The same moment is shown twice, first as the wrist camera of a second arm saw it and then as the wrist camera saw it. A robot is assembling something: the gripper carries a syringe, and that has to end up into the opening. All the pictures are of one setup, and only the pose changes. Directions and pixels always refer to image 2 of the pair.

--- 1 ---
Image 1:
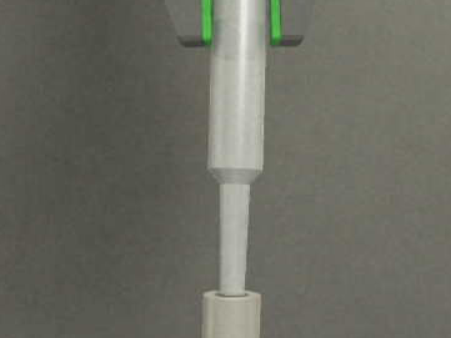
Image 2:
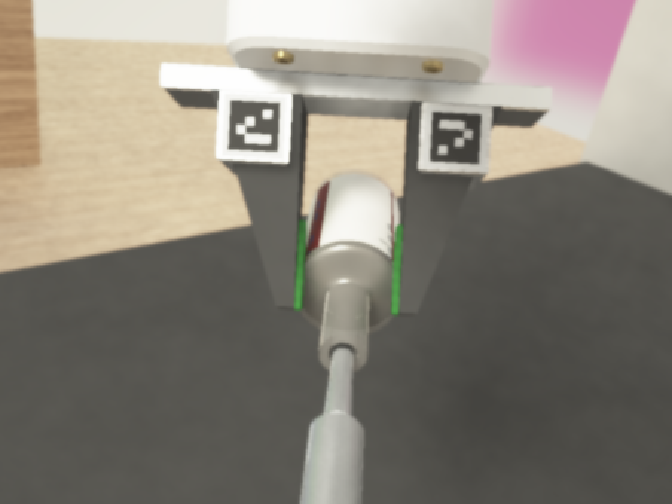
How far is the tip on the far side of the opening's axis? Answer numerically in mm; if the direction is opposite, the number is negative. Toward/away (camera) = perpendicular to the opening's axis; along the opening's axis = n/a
+0.4

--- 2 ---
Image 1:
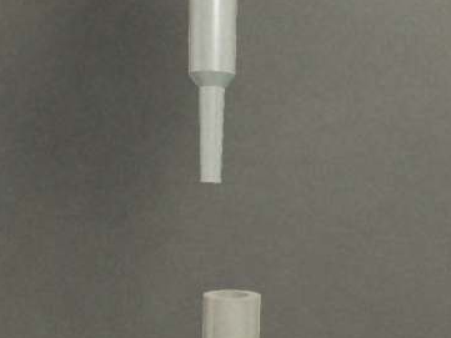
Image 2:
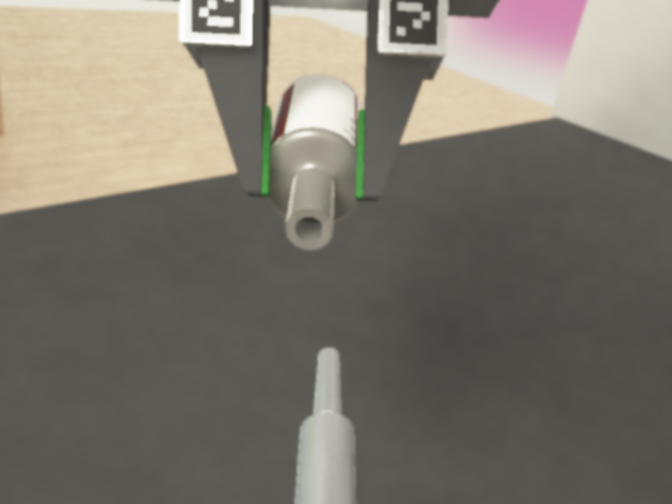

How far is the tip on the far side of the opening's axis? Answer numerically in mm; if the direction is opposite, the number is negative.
+20.1
